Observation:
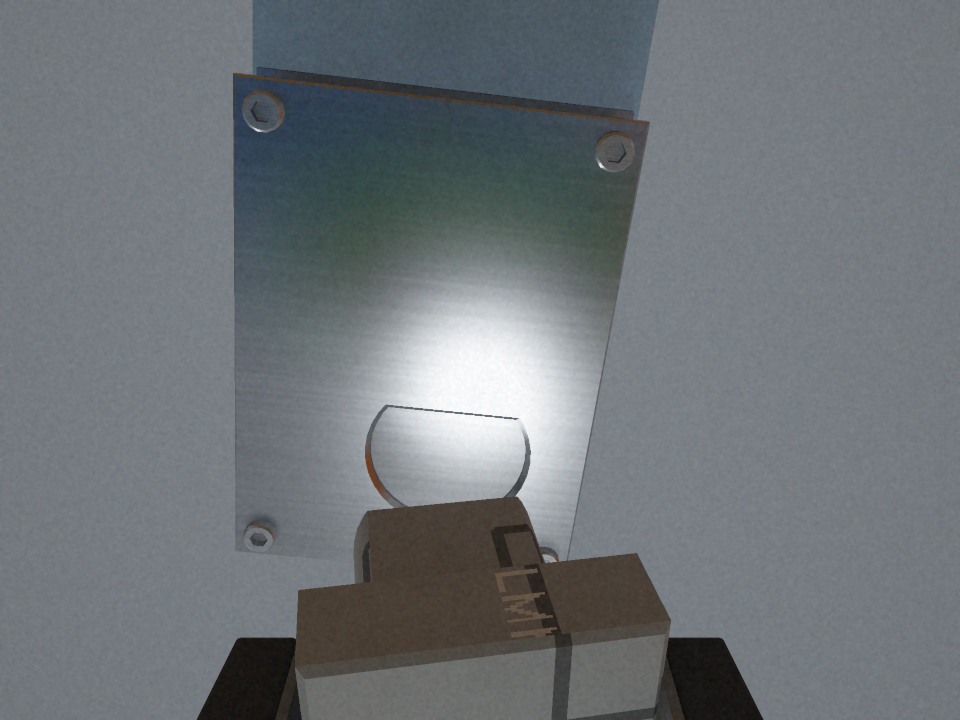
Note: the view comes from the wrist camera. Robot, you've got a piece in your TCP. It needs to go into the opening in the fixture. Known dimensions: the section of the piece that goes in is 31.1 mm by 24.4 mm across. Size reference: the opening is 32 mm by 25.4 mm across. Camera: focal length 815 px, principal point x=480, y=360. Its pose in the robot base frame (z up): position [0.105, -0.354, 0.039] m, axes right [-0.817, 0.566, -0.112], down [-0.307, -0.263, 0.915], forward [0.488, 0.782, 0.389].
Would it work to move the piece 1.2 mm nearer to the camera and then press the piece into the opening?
Not yet. Tilt the piece's back end 9.7° to the left and 3.1° nearer to the camera, pivoting on its leading end. Roll it 6.4° clockwise, as seen from its back end. Then make that move, and guide it straight in.

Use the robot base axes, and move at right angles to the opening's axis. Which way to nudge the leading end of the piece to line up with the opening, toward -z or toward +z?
-z

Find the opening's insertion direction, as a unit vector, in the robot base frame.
[0.57, 0.82, 0.00]

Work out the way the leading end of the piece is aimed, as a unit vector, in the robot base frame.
[0.70, 0.71, -0.05]

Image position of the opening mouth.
x=447, y=456

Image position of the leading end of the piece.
x=444, y=544

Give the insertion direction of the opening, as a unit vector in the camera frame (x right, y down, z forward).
[0.00, -0.39, 0.92]

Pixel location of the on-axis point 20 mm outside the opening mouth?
x=443, y=510

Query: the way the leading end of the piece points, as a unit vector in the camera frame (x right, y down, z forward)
[-0.16, -0.45, 0.88]

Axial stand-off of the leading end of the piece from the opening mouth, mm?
28.6 mm

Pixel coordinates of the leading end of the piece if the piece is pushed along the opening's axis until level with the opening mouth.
x=449, y=461
